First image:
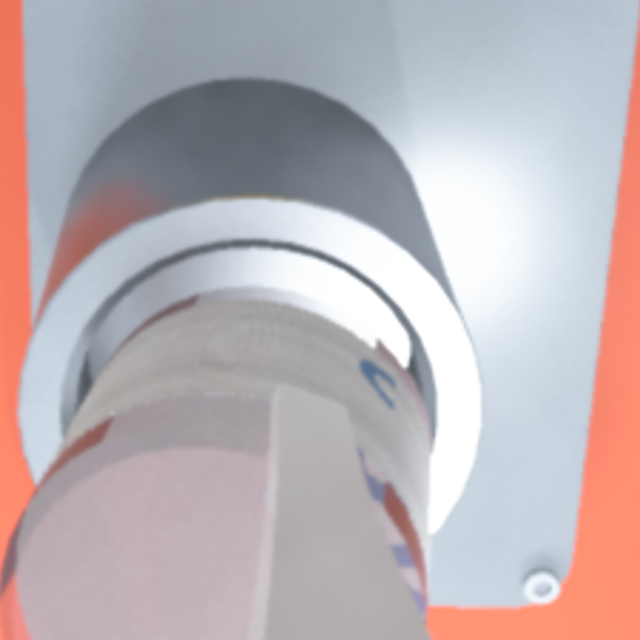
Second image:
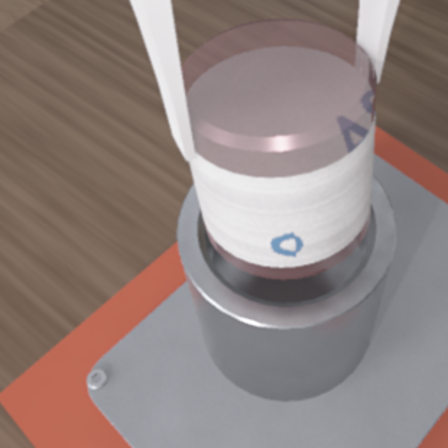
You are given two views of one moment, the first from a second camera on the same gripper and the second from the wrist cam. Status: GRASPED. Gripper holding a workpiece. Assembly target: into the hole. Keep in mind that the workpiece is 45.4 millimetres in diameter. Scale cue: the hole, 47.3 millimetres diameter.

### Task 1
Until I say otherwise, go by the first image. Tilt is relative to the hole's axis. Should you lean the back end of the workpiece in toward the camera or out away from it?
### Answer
away
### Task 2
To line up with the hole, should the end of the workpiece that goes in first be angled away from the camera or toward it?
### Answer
toward
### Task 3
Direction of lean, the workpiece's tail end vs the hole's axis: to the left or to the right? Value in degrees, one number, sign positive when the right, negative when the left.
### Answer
-7
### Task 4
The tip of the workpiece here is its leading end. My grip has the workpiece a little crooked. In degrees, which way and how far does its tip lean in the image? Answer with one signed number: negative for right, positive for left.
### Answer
-7°
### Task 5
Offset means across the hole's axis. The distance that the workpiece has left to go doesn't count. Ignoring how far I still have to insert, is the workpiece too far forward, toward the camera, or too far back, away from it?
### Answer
It's too far back.
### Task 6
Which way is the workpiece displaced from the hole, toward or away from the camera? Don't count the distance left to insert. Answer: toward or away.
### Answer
away
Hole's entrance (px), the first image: [249, 419]
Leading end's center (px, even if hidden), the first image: [258, 447]
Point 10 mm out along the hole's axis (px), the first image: [250, 451]
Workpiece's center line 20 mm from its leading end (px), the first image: [240, 511]
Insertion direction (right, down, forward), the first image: [0.01, -0.42, 0.91]
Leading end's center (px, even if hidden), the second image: [287, 213]
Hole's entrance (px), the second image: [286, 222]
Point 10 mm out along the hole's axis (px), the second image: [286, 203]
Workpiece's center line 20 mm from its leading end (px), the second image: [283, 163]
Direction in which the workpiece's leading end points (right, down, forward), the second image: [0.06, 0.70, 0.71]
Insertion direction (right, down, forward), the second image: [0.00, 0.61, 0.79]
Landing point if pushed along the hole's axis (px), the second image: [287, 226]
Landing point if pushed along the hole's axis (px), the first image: [257, 424]
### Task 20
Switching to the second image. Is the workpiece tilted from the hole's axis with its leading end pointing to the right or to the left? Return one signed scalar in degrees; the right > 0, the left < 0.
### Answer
+3
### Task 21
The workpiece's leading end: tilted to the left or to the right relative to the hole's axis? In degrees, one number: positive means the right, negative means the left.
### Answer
+3
